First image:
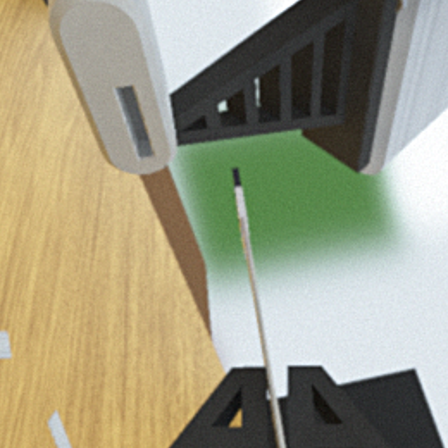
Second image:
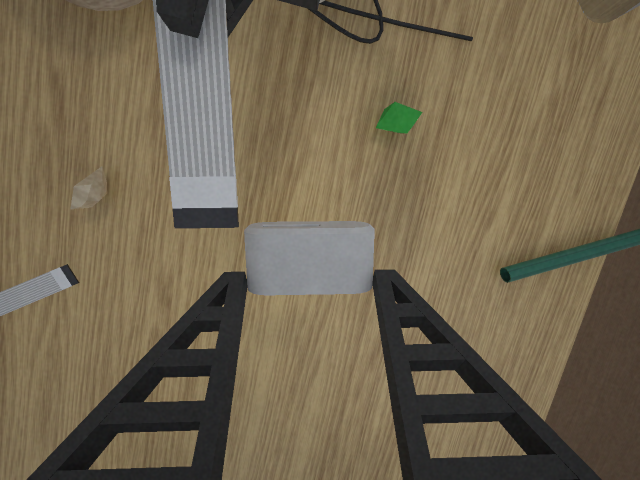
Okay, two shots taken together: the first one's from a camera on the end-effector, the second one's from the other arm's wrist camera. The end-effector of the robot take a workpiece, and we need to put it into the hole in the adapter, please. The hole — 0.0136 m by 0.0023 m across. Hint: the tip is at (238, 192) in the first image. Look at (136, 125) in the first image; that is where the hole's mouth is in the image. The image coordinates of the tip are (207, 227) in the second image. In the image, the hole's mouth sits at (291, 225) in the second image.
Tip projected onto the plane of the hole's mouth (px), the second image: (207, 238)
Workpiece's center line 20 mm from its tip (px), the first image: (255, 292)
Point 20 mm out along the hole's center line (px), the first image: (149, 236)

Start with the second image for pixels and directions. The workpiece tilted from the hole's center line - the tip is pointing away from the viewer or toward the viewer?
Toward

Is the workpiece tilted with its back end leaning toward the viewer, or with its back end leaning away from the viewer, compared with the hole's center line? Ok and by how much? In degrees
2° away
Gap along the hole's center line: 2 mm
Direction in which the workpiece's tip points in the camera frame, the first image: [-0.18, -0.87, 0.47]
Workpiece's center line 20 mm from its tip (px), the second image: (198, 122)
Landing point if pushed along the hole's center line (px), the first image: (235, 182)

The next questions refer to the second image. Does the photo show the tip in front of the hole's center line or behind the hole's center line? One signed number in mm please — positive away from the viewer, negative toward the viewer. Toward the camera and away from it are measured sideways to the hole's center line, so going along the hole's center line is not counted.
-10

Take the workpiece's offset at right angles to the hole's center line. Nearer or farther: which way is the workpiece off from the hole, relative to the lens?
Nearer
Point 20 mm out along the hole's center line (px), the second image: (289, 139)
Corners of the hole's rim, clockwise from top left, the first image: (115, 89), (132, 86), (154, 157), (139, 159)

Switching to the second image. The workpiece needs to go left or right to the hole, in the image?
Right

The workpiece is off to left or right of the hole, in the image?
Left
